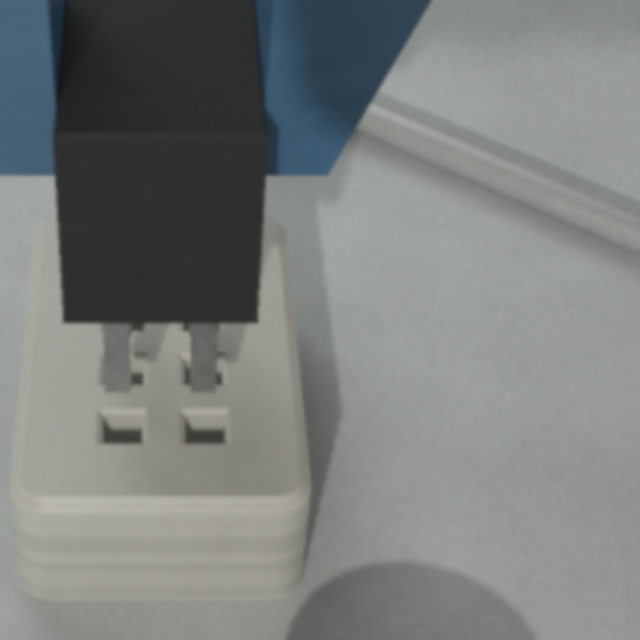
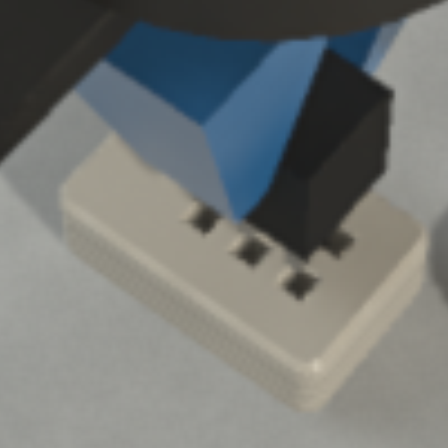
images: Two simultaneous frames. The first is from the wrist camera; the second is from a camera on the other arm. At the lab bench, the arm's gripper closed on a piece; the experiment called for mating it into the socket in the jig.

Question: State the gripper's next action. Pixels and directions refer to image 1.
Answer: It's lined up and straight, so guide it straight in.
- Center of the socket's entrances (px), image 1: (163, 368)
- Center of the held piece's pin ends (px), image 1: (160, 327)
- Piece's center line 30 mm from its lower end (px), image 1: (160, 64)
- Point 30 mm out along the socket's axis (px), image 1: (164, 119)
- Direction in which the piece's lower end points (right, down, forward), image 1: [0.00, 0.75, 0.66]
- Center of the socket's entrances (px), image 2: (269, 227)
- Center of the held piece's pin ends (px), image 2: (268, 208)
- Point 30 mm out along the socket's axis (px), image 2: (271, 109)
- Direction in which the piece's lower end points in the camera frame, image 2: [-0.03, 0.50, 0.87]
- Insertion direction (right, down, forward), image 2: [-0.04, 0.49, 0.87]
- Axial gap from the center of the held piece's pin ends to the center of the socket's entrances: 5.5 mm
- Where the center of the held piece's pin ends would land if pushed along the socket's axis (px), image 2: (268, 228)
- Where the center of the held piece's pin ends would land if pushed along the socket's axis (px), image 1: (160, 368)
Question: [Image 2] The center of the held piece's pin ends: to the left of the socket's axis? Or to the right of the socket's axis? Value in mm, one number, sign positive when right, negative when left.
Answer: -0.2
